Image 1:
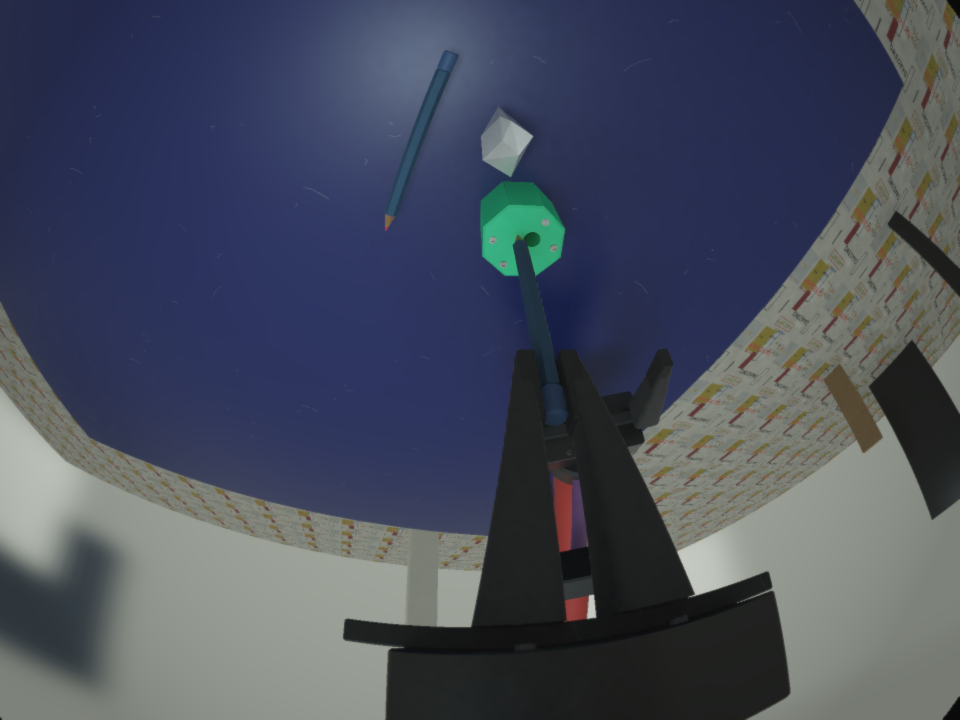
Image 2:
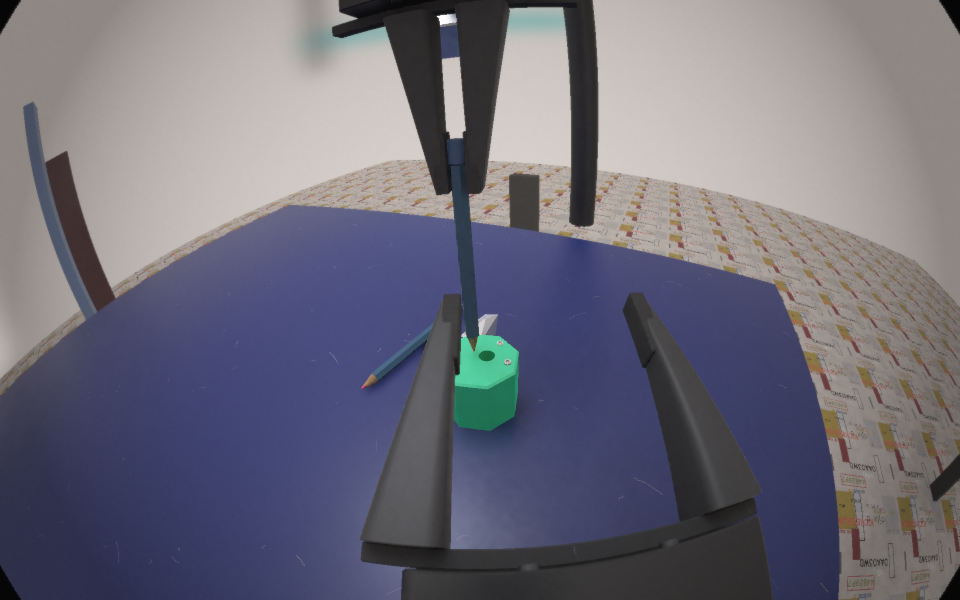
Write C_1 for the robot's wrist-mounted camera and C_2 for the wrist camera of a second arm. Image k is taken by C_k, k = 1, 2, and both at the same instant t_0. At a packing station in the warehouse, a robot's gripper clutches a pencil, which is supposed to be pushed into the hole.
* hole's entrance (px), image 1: (532, 239)
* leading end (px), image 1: (517, 235)
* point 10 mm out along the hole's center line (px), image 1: (534, 247)
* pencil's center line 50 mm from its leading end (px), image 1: (528, 282)
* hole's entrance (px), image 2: (486, 355)
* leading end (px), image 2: (473, 351)
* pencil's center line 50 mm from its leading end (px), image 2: (467, 282)
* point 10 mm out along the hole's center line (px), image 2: (486, 343)
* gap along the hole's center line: 0.2 mm
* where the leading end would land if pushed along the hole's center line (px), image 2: (474, 351)
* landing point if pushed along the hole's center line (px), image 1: (517, 234)

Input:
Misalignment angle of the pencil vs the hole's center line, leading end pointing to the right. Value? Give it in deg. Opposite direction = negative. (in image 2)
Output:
0

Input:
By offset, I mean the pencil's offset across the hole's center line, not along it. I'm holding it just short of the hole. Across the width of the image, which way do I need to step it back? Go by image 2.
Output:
To the right.

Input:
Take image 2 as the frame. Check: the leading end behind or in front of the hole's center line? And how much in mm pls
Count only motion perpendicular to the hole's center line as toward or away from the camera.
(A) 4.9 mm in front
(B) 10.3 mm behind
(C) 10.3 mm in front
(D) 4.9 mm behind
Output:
D

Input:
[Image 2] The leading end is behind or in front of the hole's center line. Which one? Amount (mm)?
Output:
behind, 4.9 mm

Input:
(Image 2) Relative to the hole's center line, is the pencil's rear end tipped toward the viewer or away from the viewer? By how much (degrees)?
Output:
away, 1 deg
